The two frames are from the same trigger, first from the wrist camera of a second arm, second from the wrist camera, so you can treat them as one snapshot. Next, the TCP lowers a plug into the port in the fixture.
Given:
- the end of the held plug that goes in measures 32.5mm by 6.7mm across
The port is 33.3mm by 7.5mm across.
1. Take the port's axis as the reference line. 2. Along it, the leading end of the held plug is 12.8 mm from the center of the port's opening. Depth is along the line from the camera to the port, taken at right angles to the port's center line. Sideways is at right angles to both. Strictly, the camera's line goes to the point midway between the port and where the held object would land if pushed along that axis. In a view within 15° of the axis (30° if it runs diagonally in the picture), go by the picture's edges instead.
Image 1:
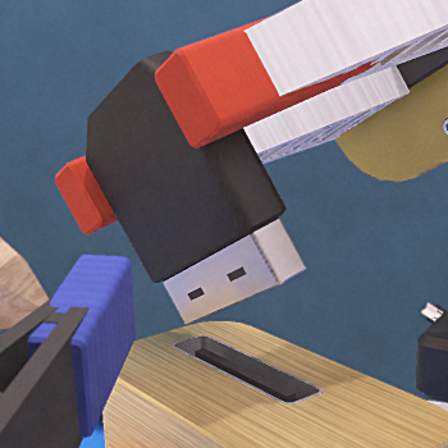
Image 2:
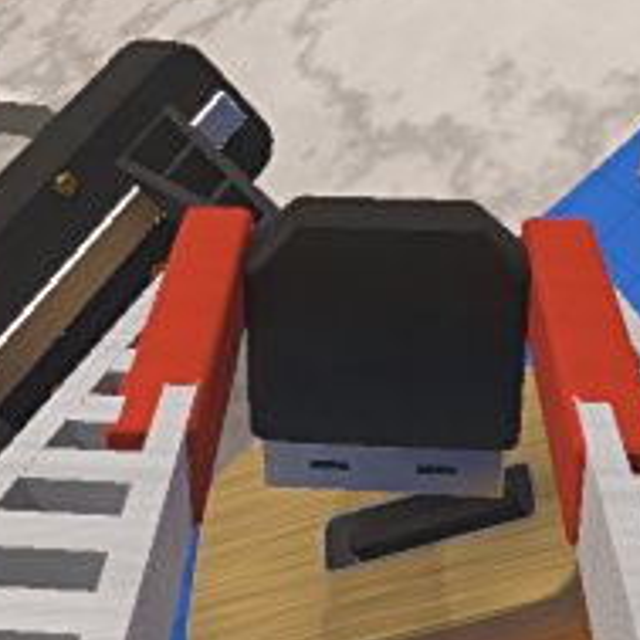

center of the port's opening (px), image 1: x=242, y=366
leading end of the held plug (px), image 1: x=241, y=299
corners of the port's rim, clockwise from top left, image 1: x=172, y=345, x=203, y=335, x=322, y=391, x=288, y=404
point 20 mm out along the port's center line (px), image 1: x=239, y=259
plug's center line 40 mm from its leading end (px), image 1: x=130, y=95
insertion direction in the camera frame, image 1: [0.03, 0.95, 0.31]
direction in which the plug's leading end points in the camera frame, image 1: [0.48, 0.88, 0.04]
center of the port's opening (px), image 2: x=425, y=517
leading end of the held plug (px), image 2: x=383, y=472
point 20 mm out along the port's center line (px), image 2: x=359, y=444
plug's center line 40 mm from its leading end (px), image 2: x=385, y=224
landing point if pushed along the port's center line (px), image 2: x=424, y=518
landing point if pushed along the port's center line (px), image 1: x=243, y=366
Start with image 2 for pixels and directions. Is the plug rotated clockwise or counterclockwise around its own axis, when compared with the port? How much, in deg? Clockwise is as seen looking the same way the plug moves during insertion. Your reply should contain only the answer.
counterclockwise, 1 deg
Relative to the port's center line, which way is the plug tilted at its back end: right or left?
right
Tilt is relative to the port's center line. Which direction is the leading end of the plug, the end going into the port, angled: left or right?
left
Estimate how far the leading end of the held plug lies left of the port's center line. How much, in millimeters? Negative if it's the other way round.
0.2
